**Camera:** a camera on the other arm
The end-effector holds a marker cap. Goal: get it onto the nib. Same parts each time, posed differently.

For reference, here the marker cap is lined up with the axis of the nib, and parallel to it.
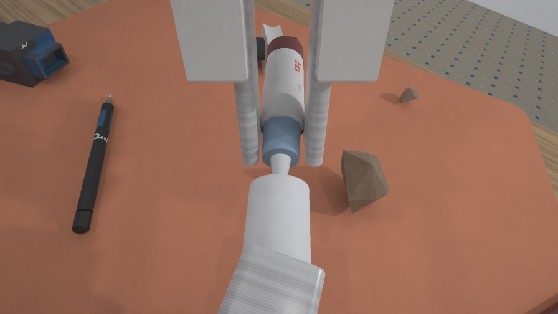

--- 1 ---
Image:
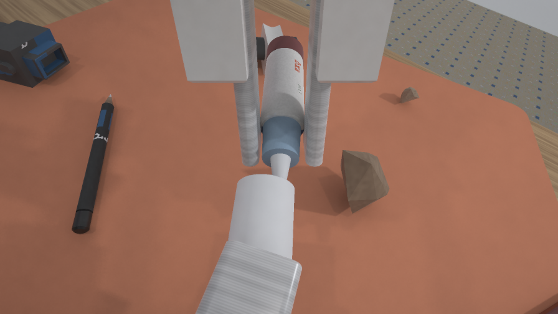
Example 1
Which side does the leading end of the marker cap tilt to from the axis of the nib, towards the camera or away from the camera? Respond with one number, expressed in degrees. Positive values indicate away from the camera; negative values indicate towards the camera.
-2
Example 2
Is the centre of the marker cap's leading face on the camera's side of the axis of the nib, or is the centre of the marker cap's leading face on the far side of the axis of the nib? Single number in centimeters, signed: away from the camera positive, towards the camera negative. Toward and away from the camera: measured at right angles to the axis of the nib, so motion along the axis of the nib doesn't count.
0.3
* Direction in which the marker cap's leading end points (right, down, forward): [0.06, -0.84, 0.54]

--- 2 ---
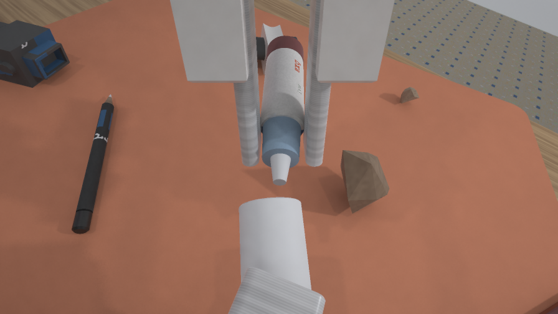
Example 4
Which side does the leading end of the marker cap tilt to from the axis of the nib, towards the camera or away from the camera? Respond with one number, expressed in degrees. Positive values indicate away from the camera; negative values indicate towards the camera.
-11
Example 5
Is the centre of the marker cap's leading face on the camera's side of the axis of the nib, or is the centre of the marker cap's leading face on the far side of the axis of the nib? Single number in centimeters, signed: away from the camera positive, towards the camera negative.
0.0
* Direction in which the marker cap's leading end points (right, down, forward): [-0.09, -0.92, 0.39]

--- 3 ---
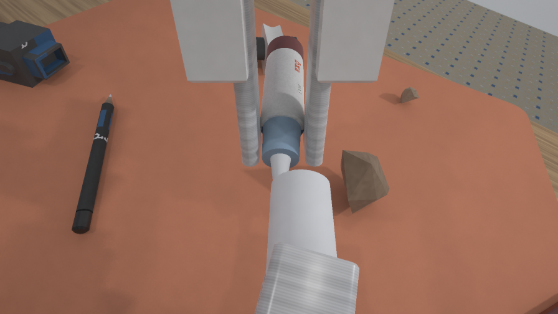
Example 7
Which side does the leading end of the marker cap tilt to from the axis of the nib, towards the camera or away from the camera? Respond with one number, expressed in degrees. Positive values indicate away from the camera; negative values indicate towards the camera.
4
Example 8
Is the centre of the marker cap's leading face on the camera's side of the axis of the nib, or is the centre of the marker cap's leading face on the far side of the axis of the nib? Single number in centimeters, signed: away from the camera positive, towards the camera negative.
0.1
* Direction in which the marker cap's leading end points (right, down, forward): [0.03, -0.78, 0.63]

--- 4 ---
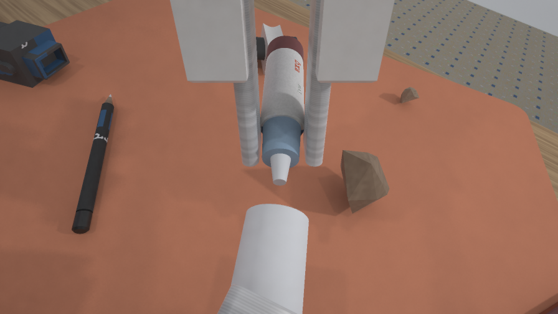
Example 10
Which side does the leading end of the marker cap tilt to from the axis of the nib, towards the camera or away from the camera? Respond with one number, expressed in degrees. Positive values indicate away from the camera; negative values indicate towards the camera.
0
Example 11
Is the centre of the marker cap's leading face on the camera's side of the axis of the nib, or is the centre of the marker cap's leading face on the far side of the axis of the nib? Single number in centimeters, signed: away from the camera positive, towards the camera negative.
0.0
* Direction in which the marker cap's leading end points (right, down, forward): [0.12, -0.81, 0.57]

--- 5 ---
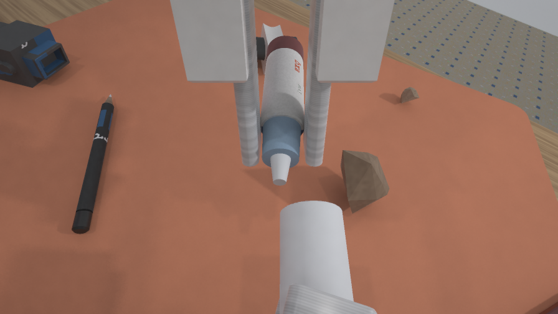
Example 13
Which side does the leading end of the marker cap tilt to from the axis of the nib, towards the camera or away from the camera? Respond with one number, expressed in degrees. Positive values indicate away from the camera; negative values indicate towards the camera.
-1
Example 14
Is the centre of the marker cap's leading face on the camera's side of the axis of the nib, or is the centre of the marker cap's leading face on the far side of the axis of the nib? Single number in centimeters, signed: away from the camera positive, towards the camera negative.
0.2
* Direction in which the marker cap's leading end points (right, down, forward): [0.00, -0.83, 0.55]

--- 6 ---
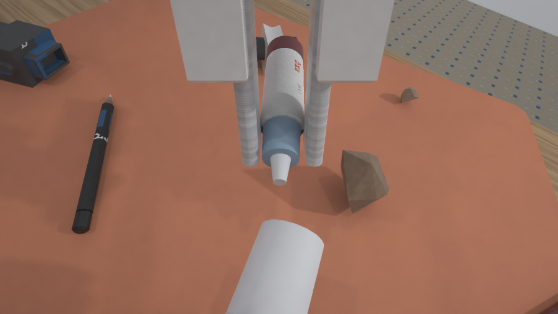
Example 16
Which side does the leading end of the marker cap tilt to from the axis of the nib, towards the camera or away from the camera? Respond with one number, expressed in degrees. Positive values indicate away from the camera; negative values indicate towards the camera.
2
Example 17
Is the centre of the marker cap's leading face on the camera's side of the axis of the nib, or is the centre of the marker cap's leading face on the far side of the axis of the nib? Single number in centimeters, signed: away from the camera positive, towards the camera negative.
0.1
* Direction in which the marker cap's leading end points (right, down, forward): [0.32, -0.76, 0.57]
